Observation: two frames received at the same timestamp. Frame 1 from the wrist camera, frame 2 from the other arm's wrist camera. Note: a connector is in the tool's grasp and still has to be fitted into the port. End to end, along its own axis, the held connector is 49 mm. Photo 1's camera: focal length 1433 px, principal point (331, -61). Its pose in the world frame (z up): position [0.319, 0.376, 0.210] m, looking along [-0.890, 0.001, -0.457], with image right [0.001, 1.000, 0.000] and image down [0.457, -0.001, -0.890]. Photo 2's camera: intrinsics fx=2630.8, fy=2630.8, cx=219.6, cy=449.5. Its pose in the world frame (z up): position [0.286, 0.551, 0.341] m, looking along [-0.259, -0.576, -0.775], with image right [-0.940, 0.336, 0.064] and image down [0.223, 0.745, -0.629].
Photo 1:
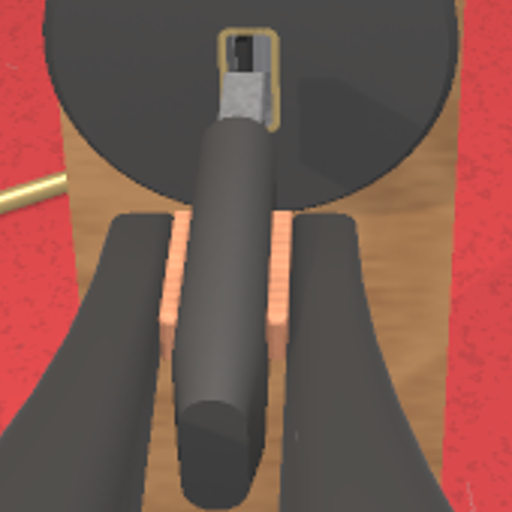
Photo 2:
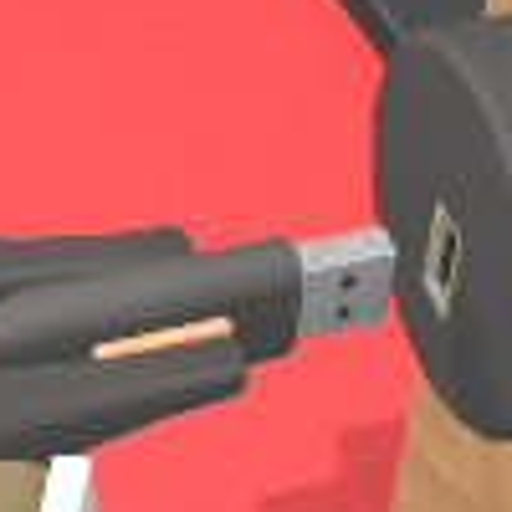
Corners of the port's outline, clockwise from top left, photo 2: (440, 207), (457, 239), (442, 313), (426, 282)
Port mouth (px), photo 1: (249, 81)
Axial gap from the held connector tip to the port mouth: 0.0071 m
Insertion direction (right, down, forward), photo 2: [0.94, -0.22, 0.26]
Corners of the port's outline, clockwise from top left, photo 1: (225, 34), (270, 34), (272, 126), (229, 126)
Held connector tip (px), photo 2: (385, 273)
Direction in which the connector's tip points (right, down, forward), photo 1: [0.00, -0.46, 0.89]
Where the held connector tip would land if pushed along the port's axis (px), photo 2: (441, 261)
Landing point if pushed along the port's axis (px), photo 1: (248, 81)
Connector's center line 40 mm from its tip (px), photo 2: (54, 346)
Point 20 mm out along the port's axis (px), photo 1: (239, 185)
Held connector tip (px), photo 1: (245, 115)
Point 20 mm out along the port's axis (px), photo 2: (281, 297)
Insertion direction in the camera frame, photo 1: [0.00, -0.46, 0.89]
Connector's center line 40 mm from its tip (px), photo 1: (221, 374)
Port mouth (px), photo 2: (441, 261)

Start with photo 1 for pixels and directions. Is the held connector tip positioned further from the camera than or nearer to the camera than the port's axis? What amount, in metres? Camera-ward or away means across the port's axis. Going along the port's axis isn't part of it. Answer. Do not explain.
0.0000 m
